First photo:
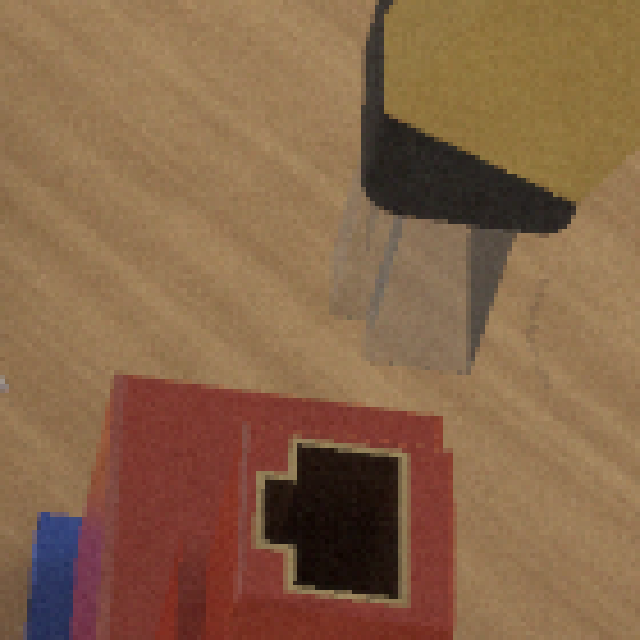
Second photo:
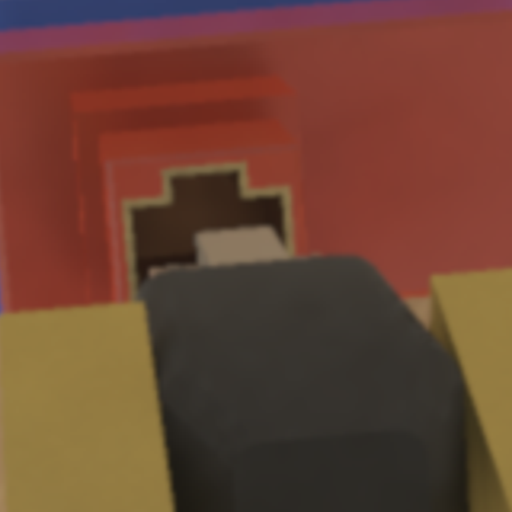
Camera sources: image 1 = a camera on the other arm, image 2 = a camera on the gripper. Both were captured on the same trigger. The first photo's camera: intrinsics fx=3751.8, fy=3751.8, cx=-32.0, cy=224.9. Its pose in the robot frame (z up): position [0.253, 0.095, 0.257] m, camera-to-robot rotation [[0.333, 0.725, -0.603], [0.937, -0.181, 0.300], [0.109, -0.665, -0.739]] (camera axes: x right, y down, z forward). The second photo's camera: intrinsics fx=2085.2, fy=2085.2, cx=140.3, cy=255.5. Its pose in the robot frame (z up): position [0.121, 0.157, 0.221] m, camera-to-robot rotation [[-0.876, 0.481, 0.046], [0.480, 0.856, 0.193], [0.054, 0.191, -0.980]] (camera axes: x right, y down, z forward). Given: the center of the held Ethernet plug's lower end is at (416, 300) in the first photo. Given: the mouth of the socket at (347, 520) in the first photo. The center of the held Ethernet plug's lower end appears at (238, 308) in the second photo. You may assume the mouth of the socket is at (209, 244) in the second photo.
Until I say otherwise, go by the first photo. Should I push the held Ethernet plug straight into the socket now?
Yes. It's lined up and straight, so guide it straight in.
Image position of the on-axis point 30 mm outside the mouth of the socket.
(437, 225)
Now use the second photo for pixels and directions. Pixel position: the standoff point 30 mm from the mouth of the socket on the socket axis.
(249, 330)
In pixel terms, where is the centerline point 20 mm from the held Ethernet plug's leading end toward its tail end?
(272, 381)
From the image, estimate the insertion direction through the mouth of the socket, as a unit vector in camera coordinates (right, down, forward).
[-0.05, -0.19, 0.98]
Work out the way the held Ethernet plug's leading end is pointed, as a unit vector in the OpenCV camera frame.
[-0.05, -0.19, 0.98]
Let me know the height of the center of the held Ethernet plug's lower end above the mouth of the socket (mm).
23 mm
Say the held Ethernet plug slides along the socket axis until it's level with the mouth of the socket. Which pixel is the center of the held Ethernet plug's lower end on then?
(209, 245)
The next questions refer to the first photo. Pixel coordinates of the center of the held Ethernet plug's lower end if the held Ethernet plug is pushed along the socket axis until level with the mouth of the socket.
(349, 521)
